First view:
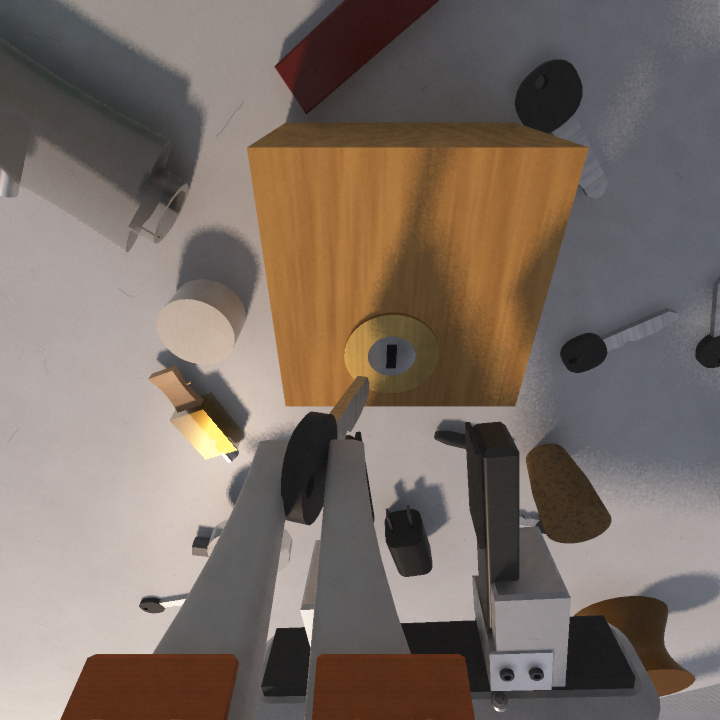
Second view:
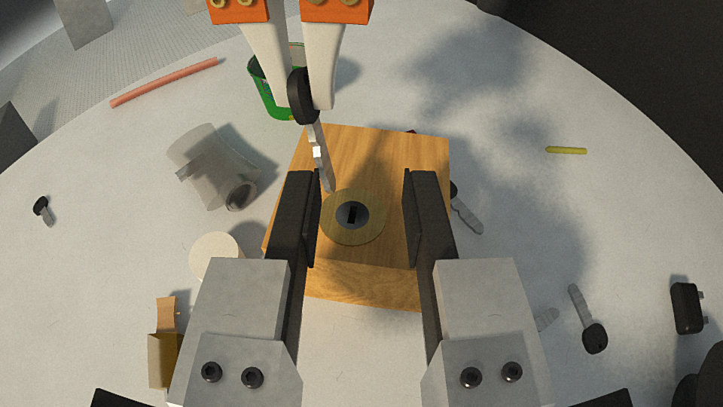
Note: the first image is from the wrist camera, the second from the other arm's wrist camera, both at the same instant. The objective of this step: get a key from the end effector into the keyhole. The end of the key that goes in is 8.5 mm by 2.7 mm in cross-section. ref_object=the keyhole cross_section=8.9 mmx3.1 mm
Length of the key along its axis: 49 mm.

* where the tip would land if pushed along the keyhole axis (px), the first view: [364, 356]
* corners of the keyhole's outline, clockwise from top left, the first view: [386, 344], [397, 344], [395, 368], [386, 368]
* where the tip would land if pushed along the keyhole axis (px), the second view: [333, 212]

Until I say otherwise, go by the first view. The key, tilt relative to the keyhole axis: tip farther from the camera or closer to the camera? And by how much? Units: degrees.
farther, 17.4 deg

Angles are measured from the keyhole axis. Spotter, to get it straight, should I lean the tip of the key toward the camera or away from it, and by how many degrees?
Toward the camera, 17.4°
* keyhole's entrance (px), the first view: [391, 356]
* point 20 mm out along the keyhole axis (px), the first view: [395, 399]
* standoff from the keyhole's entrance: 14.6 mm
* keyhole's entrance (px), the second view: [352, 214]

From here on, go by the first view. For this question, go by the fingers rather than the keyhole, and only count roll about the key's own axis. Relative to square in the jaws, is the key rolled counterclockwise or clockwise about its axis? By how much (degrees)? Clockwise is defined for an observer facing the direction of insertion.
clockwise, 2.1 deg
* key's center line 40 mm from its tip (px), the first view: [311, 466]
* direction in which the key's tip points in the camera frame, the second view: [0.18, 0.79, 0.59]
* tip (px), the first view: [364, 386]

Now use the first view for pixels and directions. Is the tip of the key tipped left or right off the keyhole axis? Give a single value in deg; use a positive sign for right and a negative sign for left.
13.2

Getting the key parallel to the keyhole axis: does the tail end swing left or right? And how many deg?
right, 13.2 deg
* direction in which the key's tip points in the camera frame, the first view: [0.25, -0.31, 0.92]
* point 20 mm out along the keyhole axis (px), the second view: [352, 185]
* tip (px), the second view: [331, 191]

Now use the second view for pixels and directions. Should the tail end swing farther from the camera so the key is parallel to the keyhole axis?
no

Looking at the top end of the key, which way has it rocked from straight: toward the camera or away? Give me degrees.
Away from the camera, 19.2°
